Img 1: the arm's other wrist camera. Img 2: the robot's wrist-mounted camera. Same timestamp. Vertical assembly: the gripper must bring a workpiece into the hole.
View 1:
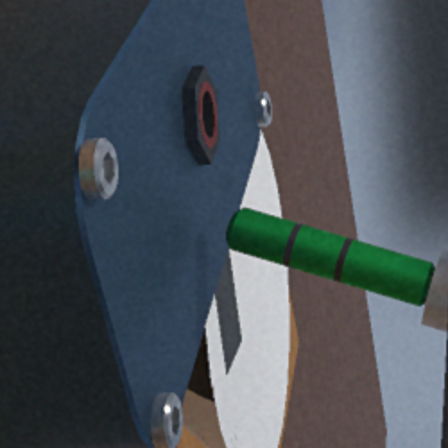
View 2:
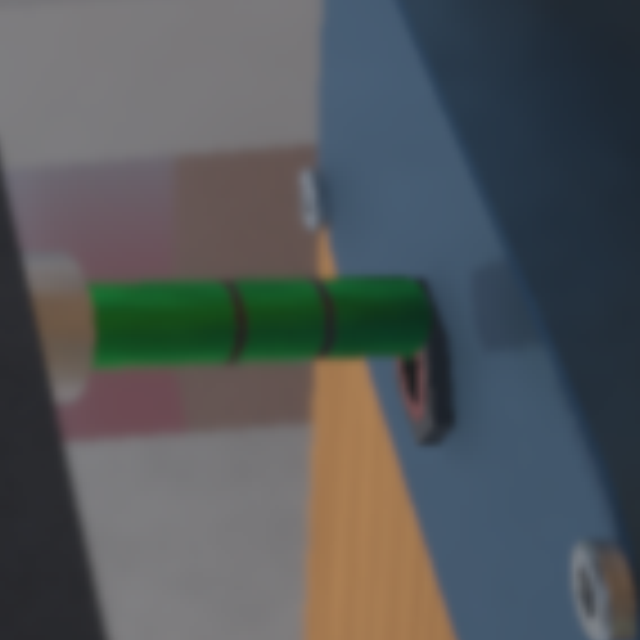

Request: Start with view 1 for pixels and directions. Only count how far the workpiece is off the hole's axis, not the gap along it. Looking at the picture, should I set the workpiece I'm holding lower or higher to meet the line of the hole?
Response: higher

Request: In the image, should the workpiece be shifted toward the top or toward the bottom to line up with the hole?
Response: Toward the top

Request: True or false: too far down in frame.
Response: True

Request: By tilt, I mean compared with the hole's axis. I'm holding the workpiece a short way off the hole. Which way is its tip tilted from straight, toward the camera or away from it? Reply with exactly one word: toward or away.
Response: away

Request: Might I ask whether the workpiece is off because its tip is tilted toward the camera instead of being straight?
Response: No

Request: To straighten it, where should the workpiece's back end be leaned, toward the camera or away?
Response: It should be leaned away from the camera.

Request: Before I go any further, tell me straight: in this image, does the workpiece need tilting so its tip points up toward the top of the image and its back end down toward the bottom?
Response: No

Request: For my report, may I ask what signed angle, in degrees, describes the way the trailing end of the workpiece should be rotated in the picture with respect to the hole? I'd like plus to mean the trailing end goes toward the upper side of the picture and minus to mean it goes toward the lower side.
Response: +20°

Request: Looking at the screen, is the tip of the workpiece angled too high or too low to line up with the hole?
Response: Too high
